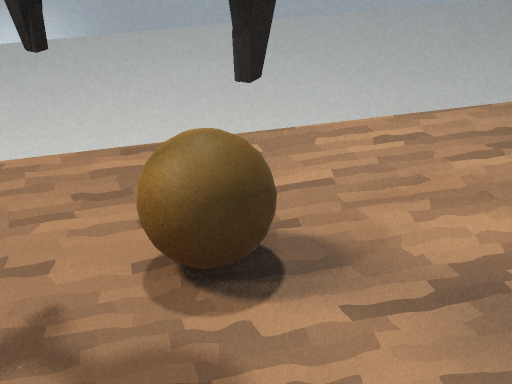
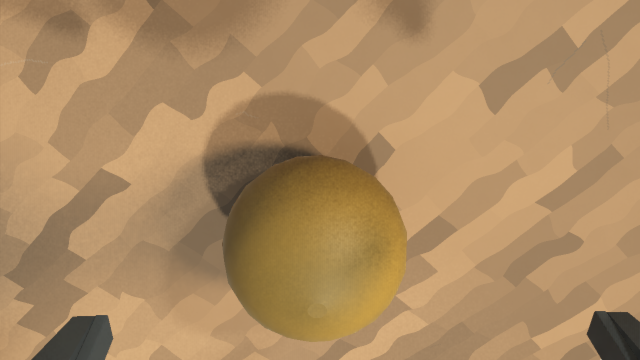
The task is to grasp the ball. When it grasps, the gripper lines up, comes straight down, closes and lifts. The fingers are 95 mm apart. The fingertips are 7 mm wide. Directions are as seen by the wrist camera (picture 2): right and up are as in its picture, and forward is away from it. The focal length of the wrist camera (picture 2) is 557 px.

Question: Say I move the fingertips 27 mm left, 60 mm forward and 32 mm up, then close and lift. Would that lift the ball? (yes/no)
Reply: no
